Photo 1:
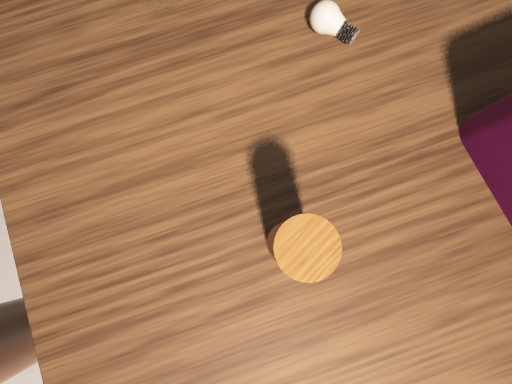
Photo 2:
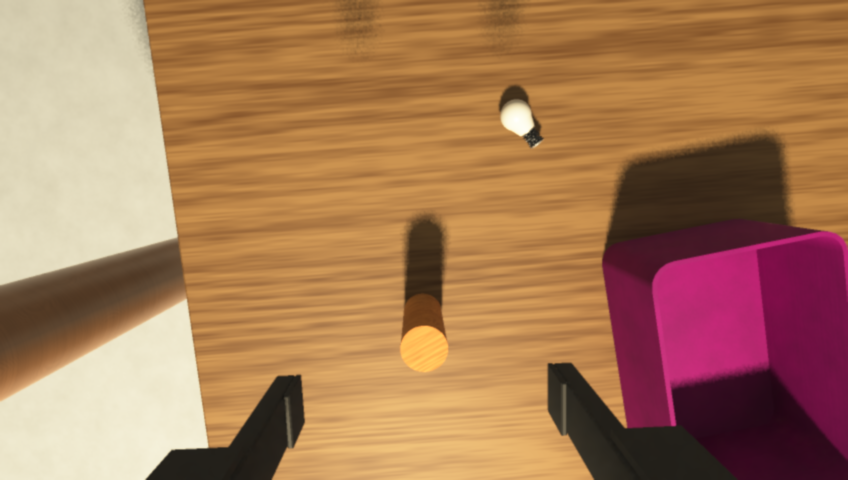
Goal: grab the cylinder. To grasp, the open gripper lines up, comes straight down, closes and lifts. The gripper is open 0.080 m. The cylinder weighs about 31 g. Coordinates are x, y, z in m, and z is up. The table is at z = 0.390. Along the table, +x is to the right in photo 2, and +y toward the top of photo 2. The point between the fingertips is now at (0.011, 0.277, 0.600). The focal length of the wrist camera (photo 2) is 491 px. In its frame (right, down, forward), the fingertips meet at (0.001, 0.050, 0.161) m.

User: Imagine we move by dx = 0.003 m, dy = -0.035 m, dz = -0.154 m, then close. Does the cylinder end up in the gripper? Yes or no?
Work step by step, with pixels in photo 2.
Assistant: Open fingertips: (363, 341) and (487, 335)
Their height above the table: 0.056 m
Way in: clear.
The fingers overlap it by 0.023 m from their tips.
Width at the pads: 0.028 m
Once gripped, the pads press on it head-on.
Weight: about 31 g
Center of mass: (423, 328), 0.002 m horizontally from the middle of where it's gripped
The pads can hold that.
Answer: Yes
